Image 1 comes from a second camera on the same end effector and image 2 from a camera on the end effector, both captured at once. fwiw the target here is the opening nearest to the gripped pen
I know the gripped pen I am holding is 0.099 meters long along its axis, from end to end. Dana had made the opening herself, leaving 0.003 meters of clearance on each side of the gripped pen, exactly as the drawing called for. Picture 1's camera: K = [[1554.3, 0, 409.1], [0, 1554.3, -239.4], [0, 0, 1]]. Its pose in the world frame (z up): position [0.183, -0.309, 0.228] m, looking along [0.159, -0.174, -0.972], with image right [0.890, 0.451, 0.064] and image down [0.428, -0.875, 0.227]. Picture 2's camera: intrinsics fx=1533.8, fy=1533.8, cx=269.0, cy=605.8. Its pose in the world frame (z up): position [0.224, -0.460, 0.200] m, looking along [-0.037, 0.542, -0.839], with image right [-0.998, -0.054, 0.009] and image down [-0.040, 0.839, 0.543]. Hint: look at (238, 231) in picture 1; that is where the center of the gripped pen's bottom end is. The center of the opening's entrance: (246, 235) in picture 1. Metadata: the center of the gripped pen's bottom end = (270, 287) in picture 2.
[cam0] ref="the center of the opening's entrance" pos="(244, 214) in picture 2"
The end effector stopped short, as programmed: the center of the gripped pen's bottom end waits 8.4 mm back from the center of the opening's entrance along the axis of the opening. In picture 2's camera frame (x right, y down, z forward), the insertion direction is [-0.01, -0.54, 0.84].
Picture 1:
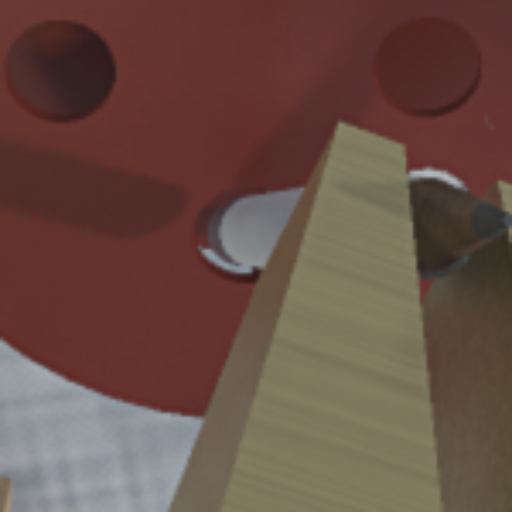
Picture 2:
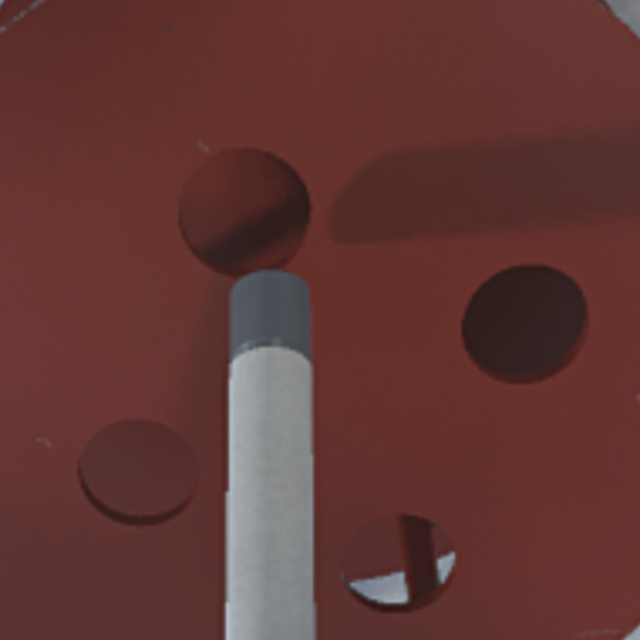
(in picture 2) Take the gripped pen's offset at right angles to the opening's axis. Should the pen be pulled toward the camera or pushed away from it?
pulled

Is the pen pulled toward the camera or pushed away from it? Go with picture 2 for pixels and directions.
pushed

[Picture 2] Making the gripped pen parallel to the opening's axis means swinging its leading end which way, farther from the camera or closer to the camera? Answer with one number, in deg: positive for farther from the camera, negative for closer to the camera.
32

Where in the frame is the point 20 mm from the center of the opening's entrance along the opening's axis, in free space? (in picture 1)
(240, 324)

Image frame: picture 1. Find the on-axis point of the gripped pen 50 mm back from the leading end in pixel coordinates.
(333, 227)

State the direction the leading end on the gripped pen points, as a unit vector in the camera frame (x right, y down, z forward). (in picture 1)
[-0.28, 0.29, 0.92]

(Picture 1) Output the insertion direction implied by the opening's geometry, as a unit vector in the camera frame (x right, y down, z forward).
[-0.06, -0.23, 0.97]

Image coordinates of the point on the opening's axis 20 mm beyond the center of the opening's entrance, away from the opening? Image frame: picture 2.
(243, 285)

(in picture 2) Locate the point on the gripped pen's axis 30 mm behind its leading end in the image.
(270, 552)

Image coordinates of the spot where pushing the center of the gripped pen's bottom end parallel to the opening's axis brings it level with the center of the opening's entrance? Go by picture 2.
(270, 257)

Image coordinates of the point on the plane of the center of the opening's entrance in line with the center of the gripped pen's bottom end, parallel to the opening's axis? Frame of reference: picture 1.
(241, 198)
